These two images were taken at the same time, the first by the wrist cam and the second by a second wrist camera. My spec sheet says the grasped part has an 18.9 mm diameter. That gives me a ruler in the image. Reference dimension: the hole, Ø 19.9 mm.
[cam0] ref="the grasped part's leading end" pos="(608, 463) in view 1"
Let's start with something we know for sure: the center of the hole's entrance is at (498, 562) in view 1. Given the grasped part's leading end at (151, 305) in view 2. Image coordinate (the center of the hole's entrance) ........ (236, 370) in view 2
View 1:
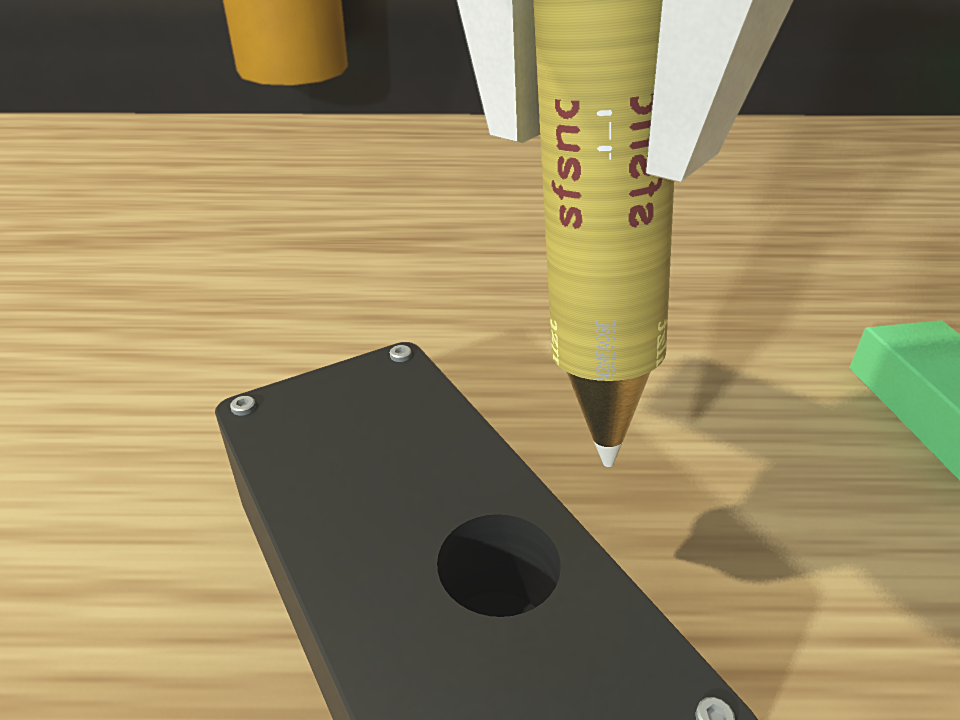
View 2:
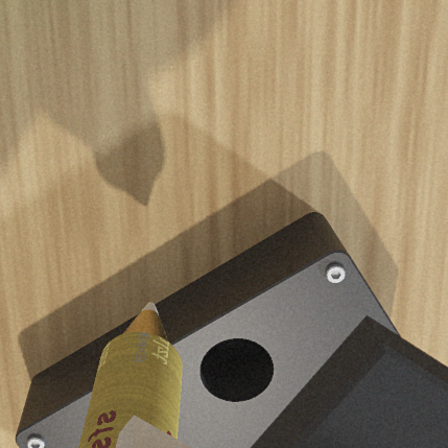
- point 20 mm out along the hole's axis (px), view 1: (501, 474)
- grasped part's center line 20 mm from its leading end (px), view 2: (143, 353)
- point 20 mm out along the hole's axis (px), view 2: (245, 417)
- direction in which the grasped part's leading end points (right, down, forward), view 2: [0.11, -0.42, 0.90]
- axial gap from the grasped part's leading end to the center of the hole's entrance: 0.3 mm
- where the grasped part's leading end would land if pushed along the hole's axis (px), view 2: (151, 304)
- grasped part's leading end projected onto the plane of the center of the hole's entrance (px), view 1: (608, 464)
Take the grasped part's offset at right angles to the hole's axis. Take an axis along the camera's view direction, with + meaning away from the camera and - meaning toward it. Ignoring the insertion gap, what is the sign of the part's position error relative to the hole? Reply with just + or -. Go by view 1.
+
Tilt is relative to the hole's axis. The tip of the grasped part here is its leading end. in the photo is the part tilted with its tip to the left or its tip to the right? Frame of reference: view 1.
right
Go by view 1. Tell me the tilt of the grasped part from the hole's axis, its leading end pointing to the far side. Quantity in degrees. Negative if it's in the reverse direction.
-4
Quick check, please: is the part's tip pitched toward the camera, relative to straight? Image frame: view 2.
Yes
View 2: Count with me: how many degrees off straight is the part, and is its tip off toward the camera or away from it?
5 degrees, toward the camera.
